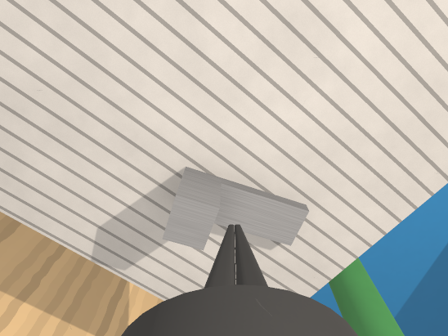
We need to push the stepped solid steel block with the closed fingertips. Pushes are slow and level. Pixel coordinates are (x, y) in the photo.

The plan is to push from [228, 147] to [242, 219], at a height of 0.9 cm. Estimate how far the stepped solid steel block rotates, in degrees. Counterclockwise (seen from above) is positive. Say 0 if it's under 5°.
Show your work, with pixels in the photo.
In the photo, it goes mostly down.
The center of mass is at [217, 208]. Projected to the push's height, it's at [218, 202].
The push's line passes right of the center of mass.
Pushing down, right of the center of mass, turns it clockwise.
Answer: -37
